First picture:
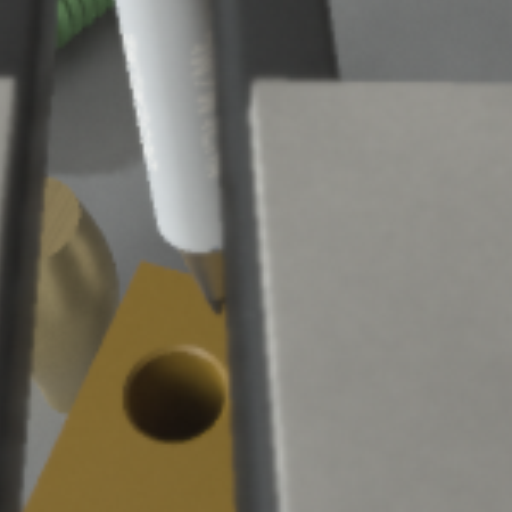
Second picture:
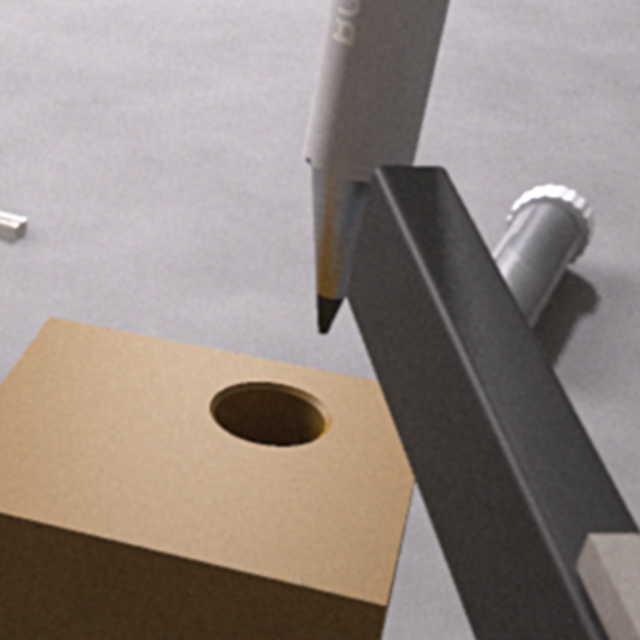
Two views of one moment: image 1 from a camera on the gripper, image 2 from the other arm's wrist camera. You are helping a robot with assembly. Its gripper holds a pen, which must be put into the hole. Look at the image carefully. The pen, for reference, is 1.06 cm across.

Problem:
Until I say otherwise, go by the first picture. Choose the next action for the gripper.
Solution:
Swing the pen's upper end 2° nearer to the camera, pivoting on its lower end. Shift the pen 7.0 mm to the left and 1.6 mm nearer to the camera. Then guide it straight in.
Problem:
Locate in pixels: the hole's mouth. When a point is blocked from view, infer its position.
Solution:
(176, 393)
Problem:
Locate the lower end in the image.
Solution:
(218, 311)
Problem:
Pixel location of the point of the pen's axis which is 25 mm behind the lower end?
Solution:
(198, 183)
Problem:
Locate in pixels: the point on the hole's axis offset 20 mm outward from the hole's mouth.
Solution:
(158, 308)
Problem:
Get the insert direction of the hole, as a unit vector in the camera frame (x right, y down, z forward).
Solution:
[0.11, 0.71, 0.69]
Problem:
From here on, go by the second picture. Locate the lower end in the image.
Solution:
(322, 332)
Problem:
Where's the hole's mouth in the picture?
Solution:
(270, 413)
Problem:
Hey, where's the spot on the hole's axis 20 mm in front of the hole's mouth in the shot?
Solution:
(292, 255)
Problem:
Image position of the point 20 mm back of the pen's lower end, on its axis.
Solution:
(358, 155)
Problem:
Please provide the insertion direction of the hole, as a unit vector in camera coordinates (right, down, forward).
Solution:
[-0.01, 0.85, 0.52]
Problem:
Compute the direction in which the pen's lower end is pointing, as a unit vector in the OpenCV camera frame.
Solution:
[-0.05, 0.85, 0.52]
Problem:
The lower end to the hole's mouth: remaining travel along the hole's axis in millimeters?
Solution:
14.4 mm
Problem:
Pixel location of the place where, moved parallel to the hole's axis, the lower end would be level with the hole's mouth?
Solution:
(304, 445)
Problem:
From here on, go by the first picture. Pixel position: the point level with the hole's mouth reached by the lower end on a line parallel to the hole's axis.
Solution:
(227, 371)
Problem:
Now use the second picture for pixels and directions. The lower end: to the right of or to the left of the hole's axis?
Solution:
right
